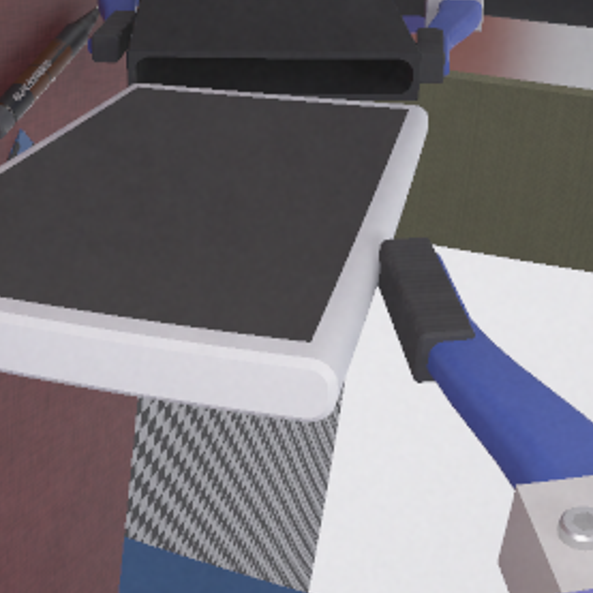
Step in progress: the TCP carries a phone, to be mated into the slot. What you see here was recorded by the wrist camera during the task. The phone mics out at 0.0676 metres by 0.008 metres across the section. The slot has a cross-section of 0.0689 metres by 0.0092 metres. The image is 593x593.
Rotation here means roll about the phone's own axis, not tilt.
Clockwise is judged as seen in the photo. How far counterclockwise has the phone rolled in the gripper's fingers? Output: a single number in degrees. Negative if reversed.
-2
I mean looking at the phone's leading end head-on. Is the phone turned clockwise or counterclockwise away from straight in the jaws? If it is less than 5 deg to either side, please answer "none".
none
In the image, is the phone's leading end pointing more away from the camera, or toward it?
away
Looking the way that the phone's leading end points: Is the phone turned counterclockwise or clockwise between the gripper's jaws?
clockwise
